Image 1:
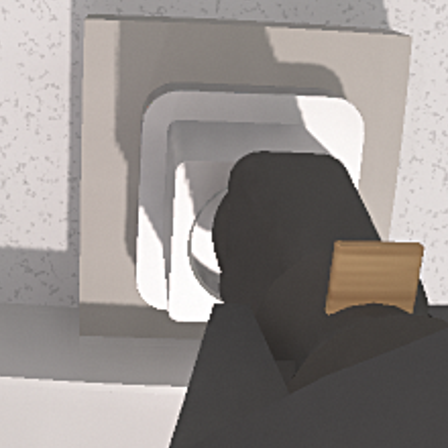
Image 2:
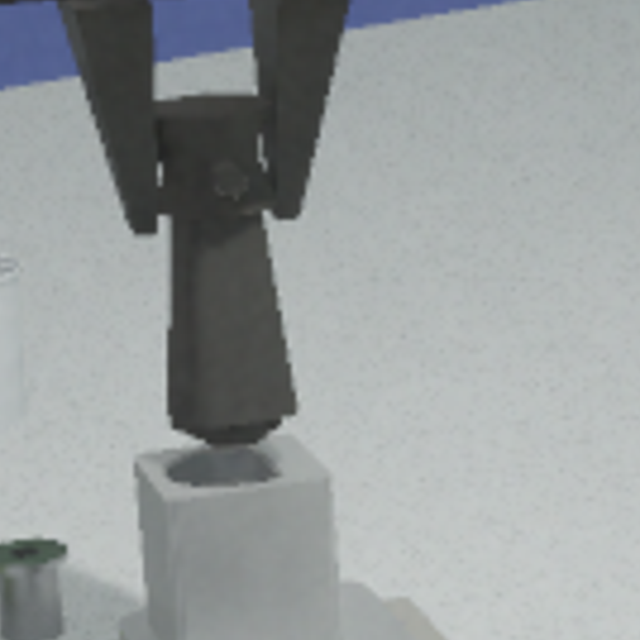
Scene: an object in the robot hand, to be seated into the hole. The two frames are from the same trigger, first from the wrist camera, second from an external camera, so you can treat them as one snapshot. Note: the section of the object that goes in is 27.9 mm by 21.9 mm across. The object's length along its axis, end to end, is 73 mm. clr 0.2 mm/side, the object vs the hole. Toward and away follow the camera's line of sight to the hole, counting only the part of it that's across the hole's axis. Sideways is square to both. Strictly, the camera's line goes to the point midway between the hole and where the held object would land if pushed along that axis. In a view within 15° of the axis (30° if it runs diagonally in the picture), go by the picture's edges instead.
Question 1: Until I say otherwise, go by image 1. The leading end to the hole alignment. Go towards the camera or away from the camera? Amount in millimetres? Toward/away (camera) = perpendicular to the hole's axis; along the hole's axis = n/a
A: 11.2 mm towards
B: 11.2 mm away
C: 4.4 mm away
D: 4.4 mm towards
C
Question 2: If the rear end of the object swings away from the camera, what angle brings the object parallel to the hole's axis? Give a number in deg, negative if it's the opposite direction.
1
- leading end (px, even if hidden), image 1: x=276, y=223
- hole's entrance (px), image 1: x=257, y=245
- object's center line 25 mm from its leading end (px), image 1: x=302, y=271
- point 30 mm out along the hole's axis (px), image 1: x=284, y=308
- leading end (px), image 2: x=235, y=438
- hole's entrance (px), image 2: x=230, y=465
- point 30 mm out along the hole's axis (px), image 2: x=220, y=331
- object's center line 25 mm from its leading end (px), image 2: x=225, y=327
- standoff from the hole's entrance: 3.8 mm
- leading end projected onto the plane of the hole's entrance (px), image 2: x=236, y=455
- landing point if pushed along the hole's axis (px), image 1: x=273, y=217
